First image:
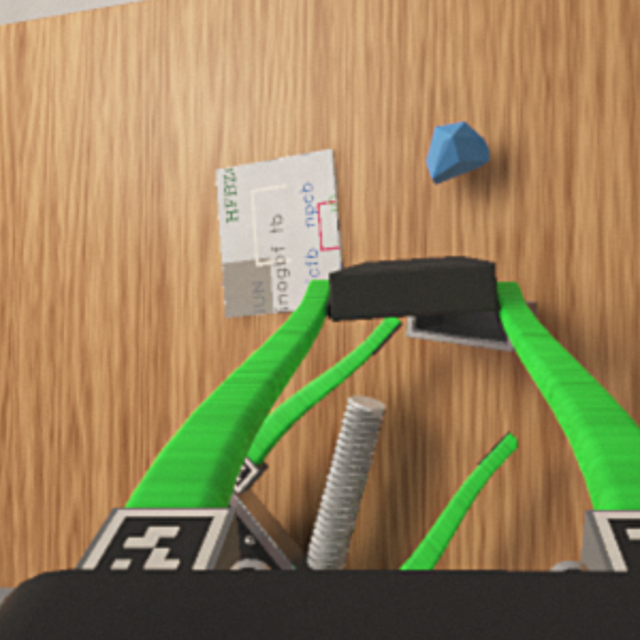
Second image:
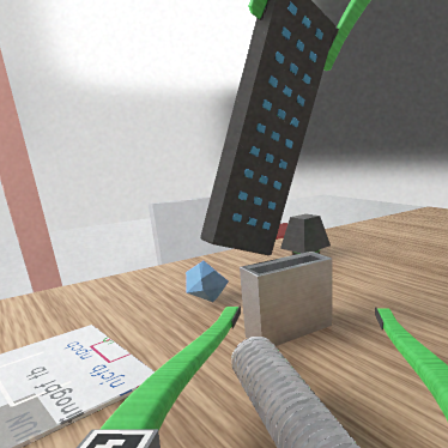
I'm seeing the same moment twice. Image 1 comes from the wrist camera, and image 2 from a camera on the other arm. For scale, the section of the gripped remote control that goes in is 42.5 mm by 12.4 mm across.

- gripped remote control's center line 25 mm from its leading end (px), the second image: [248, 206]
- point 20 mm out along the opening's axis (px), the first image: [445, 324]
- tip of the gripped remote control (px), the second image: [237, 248]
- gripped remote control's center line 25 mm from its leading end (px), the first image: [414, 274]

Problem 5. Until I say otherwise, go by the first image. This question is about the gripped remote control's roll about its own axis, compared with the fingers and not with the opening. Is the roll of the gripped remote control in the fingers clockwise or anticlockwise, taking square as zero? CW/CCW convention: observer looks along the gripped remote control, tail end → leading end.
anticlockwise
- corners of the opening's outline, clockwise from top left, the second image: [248, 266], [310, 253], [323, 257], [260, 272]

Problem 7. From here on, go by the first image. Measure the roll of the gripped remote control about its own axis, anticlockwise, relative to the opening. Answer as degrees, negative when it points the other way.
9.2
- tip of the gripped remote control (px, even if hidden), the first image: [414, 272]

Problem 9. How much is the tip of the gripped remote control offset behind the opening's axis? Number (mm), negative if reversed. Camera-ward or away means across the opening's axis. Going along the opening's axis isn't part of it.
17.2

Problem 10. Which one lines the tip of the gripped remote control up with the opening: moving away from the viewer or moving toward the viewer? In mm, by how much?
17.2 mm toward
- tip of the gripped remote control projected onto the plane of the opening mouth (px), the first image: [420, 272]
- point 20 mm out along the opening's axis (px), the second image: [286, 227]

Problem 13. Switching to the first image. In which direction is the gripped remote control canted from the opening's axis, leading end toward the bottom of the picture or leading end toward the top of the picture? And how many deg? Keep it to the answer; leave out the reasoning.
4.2° up

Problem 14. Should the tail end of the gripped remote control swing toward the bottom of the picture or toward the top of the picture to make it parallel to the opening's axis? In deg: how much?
4.2° up
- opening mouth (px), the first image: [459, 321]
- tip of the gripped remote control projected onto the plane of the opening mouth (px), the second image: [238, 261]
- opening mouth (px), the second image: [287, 262]

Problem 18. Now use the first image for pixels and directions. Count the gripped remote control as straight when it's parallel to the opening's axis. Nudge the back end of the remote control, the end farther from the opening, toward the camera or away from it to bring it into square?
Away from it
